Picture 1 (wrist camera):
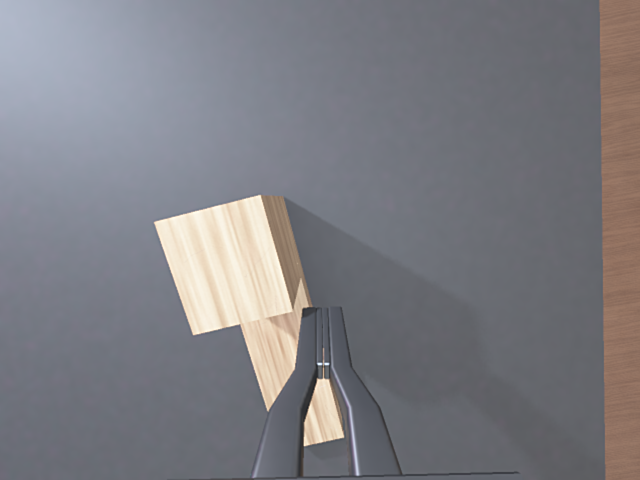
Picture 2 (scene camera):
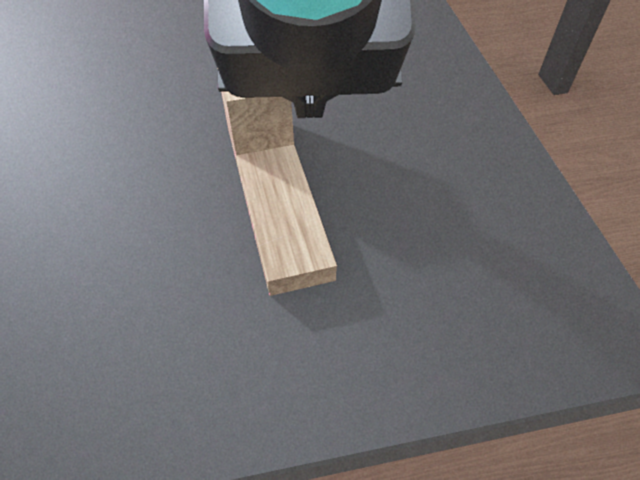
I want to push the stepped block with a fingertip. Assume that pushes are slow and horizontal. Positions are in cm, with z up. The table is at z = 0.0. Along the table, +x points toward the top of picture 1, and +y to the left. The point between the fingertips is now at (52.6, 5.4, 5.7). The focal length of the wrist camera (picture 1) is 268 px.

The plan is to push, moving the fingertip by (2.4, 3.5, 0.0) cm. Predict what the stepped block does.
It slides, and turns counterclockwise by about 20° (seen from above).
